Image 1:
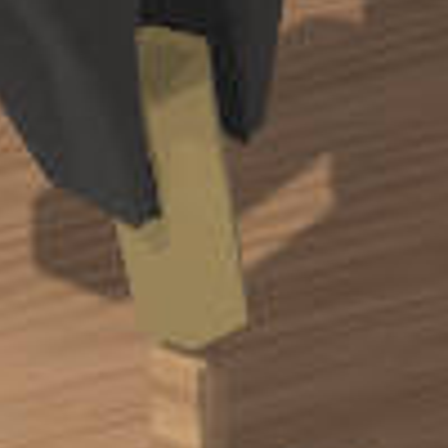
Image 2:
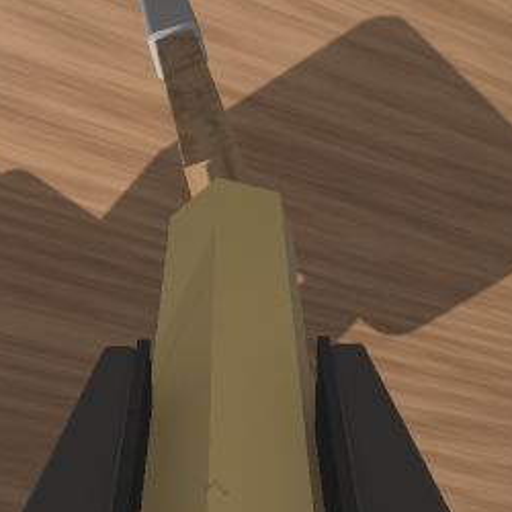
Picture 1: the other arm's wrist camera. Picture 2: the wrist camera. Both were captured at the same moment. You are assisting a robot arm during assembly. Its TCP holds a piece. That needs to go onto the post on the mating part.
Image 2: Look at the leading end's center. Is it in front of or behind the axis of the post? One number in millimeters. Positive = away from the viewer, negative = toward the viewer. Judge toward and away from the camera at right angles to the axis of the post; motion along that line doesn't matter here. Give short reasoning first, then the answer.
Image 2: leading end at (232, 230), post at (219, 184)
Image 1: leading end at (194, 307), post at (185, 350)
Let g be the gap along the axis, d the offset away from image 2's camera, and s the offset to the right in image 2
s ≈ 0.0 mm
In image 2 it looks 4.5 mm out along the axis: 0.55 g + 0.83 d = 4.5
In image 1 it looks 4.4 mm out along the axis: 0.8 g - 0.32 d + 0.52 s = 4.4
Solving: g = 6.1 mm, d = 1.4 mm
Answer: +1.4
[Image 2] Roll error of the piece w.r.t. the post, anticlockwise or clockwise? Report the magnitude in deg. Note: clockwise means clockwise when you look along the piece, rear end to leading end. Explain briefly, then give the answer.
Across its leading end, its midline runs from (179, 241) to (286, 217)
Matched to the post, that would run from (178, 241) to (286, 218)
So it's rolled about 1° anticlockwise
Answer: 1° anticlockwise
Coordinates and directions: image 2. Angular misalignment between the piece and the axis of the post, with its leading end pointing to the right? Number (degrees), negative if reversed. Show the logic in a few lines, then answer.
Leading end at (232, 230)
20 mm back along its center line: (233, 414)
If it were straight, that would be at (283, 398)
The difference has a component of 52.8 px to the left
At about 13.82 px/mm, that's 52.8 / 13.82 = 3.8 mm
Its rear end leans asin(3.8 / 20) = 11° that way, so its leading end points to the right
Answer: +11
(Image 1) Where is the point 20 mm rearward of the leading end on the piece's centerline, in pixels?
(166, 165)
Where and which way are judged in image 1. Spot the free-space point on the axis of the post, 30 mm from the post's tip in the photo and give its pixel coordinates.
(172, 106)
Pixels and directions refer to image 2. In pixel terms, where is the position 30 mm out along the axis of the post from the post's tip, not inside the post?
(294, 431)
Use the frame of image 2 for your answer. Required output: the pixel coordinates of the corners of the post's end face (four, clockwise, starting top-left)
(183, 168), (240, 149), (253, 199), (198, 218)
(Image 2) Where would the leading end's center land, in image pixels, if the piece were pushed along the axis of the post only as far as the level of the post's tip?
(222, 194)
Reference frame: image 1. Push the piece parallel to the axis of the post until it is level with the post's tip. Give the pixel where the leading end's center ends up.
(196, 353)
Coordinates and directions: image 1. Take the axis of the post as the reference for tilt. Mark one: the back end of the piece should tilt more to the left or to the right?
right
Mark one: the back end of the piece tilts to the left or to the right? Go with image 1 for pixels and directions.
left
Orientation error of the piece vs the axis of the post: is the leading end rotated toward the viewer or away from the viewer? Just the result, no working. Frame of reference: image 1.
away
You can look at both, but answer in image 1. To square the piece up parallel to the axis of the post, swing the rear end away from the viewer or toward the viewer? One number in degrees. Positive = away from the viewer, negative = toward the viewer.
+9
